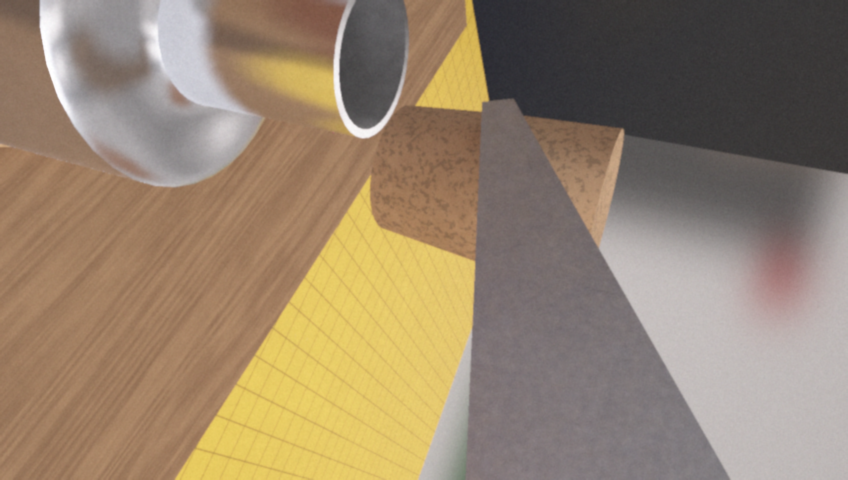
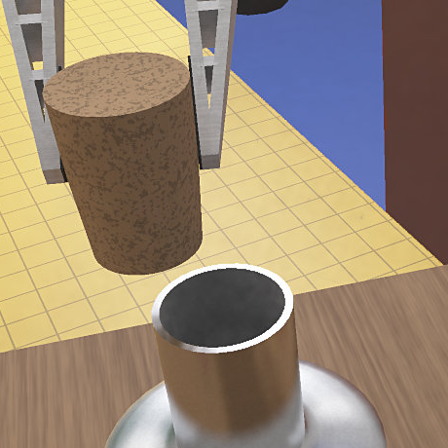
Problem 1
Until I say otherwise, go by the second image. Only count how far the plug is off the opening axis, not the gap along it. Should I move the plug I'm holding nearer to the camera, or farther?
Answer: I should move it nearer.

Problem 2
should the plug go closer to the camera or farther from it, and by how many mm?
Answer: closer to the camera, 16 mm

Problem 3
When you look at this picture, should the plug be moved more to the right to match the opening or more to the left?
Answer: right

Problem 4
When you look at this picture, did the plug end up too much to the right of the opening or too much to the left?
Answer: left
